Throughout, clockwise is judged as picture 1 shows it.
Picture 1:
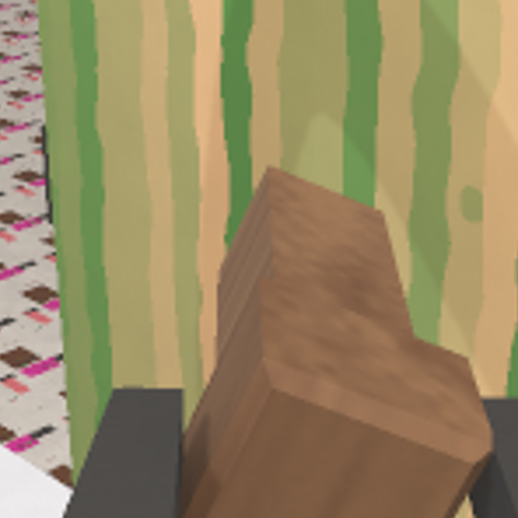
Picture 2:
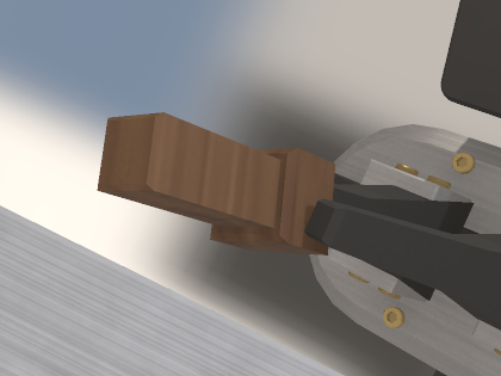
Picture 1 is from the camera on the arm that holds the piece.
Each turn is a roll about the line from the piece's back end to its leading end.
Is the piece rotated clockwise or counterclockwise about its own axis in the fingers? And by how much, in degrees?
21.5 degrees clockwise

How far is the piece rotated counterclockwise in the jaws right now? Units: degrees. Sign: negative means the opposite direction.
-21.5
